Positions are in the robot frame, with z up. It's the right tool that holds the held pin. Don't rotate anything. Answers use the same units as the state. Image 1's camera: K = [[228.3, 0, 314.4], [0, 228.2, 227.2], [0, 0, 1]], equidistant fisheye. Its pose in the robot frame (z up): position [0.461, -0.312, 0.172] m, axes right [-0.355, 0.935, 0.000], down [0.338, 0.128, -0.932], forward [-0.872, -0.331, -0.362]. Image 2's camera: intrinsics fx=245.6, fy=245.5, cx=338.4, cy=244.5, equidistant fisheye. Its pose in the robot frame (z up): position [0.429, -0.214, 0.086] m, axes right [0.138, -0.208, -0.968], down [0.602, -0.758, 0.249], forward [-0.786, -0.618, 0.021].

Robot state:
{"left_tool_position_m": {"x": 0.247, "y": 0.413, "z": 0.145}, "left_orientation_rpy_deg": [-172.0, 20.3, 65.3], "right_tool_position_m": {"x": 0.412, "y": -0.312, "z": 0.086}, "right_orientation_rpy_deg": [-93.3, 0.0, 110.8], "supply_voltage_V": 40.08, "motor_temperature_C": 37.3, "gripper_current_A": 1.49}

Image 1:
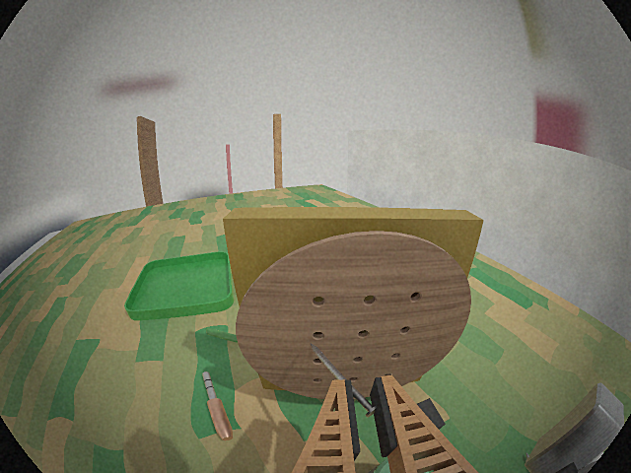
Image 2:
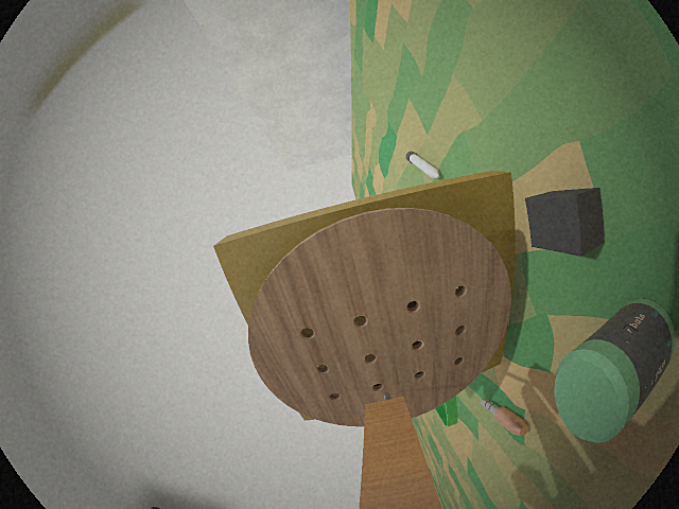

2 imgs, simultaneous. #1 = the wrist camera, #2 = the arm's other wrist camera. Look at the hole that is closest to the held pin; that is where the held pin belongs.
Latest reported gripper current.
1.49 A
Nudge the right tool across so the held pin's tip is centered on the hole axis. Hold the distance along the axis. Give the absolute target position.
{"x": 0.411, "y": -0.308, "z": 0.089}
